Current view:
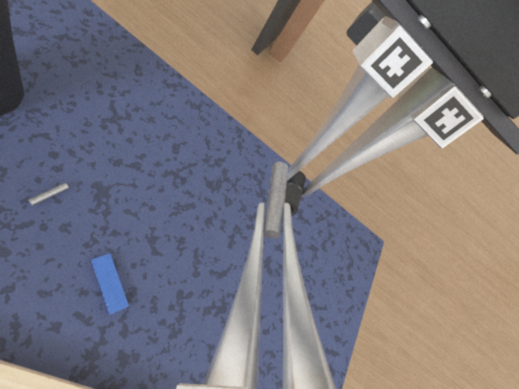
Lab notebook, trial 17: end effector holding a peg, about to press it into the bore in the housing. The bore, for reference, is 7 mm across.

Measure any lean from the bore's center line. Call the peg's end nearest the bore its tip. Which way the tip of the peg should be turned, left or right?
It should be turned to the right.
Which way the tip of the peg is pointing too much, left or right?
It points too much to the left.
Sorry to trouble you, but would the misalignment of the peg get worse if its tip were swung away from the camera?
No
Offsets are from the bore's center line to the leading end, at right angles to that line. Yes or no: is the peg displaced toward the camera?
Yes
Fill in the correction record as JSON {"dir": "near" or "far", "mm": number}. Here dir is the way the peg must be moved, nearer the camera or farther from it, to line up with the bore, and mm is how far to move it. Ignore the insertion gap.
{"dir": "far", "mm": 25.9}
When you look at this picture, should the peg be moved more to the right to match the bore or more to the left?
right
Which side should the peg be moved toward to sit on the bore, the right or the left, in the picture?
right
